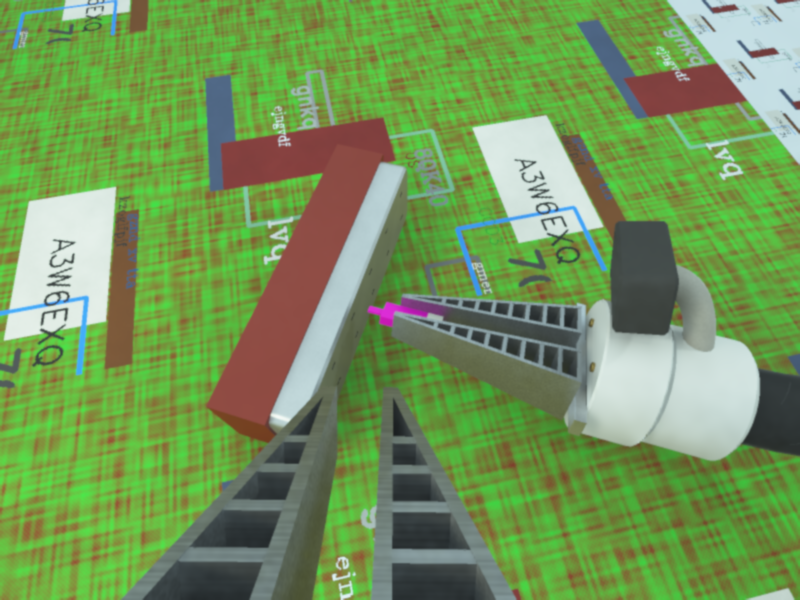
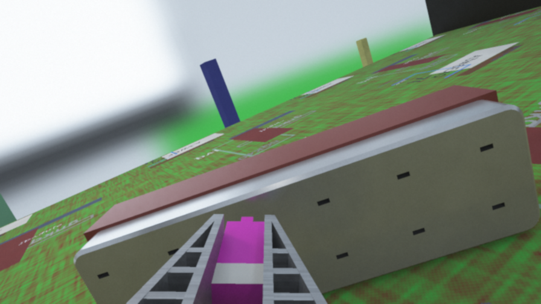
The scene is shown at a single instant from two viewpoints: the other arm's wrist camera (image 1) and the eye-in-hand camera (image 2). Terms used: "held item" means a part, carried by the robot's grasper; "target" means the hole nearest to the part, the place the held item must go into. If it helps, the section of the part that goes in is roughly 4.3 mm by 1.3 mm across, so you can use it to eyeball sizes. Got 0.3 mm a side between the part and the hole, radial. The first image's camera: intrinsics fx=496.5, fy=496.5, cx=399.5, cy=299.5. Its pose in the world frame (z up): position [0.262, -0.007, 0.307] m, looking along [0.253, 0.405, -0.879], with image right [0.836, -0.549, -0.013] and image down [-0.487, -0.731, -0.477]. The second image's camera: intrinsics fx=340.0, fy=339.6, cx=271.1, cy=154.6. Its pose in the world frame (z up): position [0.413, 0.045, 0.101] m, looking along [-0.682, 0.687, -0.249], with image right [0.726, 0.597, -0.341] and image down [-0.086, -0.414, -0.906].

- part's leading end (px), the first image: [368, 309]
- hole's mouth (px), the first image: [353, 316]
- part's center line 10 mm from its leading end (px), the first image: [385, 313]
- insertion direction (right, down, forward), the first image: [-0.96, -0.25, 0.15]
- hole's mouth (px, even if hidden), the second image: [247, 227]
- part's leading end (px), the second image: [247, 218]
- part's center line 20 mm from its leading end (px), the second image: [243, 246]
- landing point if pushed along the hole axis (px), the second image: [248, 208]
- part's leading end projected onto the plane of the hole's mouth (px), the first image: [353, 304]
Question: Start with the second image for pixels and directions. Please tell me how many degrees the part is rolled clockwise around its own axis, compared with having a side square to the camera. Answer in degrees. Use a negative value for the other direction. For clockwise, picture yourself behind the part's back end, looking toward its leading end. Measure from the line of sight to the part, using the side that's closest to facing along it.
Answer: -7
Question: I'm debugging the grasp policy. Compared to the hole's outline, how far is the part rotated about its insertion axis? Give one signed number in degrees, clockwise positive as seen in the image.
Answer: 21°
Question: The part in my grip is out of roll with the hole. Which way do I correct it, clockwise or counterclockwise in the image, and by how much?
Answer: Counterclockwise, by 21°.
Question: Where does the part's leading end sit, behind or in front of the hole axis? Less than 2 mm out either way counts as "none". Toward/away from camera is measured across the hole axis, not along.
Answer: in front
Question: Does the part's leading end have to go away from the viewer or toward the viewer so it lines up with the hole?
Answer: away
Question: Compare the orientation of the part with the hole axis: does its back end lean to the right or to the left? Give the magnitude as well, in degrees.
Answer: 0 degrees
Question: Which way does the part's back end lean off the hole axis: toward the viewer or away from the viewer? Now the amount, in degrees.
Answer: 0 degrees
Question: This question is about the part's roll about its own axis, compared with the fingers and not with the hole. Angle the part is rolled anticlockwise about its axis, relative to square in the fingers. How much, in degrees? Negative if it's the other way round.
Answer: 0
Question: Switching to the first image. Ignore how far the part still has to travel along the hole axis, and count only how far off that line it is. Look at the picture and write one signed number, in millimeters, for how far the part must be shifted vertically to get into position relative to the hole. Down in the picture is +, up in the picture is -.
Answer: +7 mm
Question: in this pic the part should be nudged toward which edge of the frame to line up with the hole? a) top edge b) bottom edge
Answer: b
